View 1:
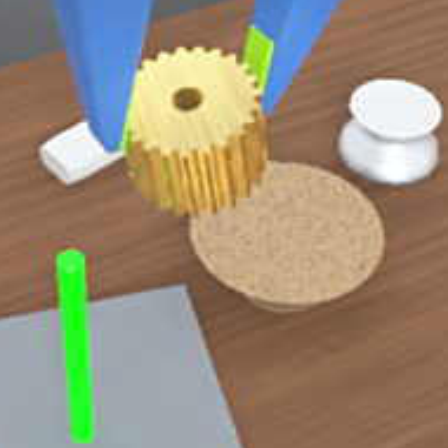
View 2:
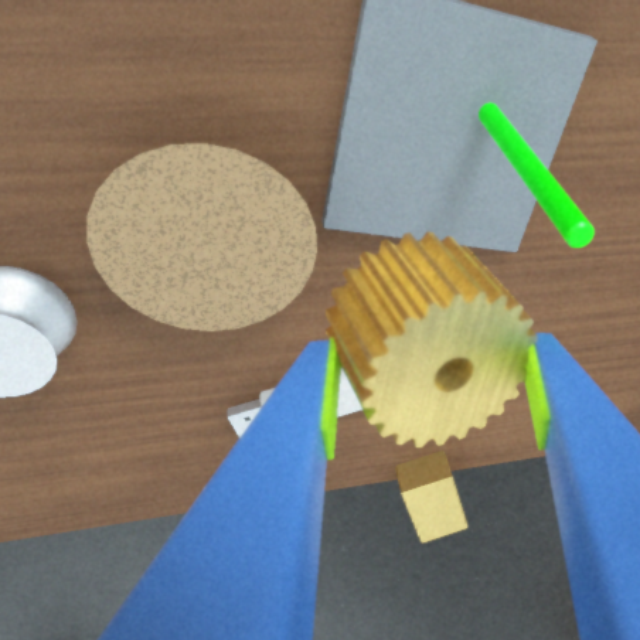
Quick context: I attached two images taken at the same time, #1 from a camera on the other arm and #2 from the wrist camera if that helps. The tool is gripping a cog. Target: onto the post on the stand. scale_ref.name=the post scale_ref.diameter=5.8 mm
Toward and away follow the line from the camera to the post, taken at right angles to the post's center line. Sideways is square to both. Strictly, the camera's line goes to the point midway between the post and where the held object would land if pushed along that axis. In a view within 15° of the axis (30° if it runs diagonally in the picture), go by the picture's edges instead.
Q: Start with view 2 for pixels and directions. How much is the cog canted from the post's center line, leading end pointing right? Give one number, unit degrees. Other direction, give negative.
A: -10
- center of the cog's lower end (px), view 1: (198, 161)
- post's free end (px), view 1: (70, 258)
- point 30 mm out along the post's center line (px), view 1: (62, 156)
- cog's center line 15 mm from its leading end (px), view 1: (190, 117)
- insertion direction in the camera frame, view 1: [0.01, 0.77, 0.64]
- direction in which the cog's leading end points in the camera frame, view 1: [0.15, 0.68, 0.72]
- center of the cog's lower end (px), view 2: (407, 308)
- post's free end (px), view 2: (581, 236)
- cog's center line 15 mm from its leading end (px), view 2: (440, 354)
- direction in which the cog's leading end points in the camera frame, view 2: [-0.42, -0.56, 0.71]
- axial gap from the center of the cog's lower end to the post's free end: 6 mm
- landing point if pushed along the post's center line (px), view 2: (402, 290)
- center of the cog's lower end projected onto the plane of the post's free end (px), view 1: (197, 180)
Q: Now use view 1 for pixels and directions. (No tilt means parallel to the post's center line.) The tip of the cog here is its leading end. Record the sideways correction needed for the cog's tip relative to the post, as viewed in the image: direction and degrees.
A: Left, 8°
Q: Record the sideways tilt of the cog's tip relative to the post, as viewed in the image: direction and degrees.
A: Right, 8°
